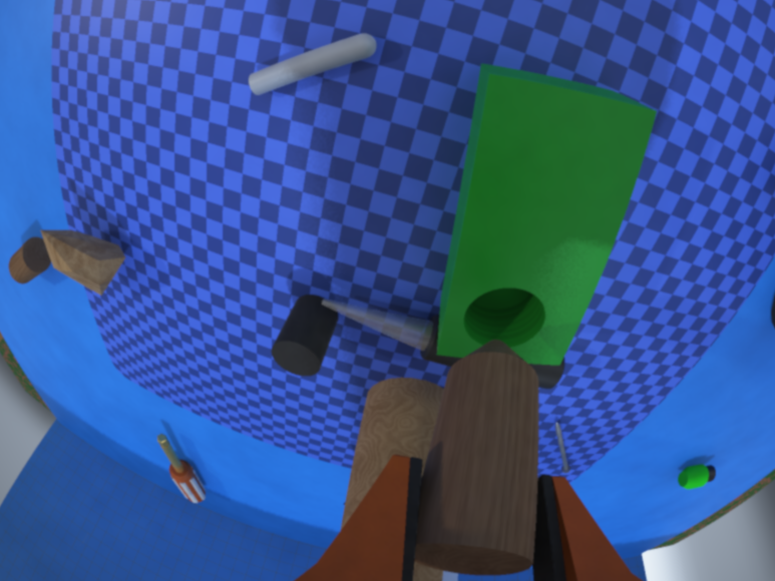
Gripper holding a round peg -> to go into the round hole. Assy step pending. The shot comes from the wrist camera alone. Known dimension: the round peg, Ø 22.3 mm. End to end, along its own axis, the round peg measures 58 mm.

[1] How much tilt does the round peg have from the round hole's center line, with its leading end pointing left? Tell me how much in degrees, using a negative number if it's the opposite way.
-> -7

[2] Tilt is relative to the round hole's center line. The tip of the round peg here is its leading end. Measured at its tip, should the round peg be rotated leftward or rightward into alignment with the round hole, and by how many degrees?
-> Leftward, 7°

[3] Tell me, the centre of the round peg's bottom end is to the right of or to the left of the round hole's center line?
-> left

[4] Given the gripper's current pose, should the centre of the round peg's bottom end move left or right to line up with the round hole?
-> right

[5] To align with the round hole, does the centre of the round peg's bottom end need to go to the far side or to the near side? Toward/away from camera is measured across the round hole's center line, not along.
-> far side

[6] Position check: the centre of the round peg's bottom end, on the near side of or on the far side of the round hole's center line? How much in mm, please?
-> near side, 2 mm

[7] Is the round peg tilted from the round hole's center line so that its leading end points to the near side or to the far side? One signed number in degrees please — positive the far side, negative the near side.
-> 4

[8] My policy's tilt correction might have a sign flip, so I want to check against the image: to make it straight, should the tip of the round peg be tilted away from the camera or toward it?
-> The tip should be tilted toward the camera.

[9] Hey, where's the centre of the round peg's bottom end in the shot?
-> [496, 346]

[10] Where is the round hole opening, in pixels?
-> [504, 320]

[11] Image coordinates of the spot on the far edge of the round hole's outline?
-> [507, 347]

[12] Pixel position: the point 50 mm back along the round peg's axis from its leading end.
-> [473, 524]

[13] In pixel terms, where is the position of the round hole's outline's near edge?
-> [501, 288]

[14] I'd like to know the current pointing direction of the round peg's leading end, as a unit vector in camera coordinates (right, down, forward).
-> [0.20, -0.39, 0.90]

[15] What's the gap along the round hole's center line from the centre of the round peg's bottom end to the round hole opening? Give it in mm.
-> 12 mm

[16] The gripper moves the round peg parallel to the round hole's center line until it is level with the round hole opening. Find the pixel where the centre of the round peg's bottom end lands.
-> [493, 317]
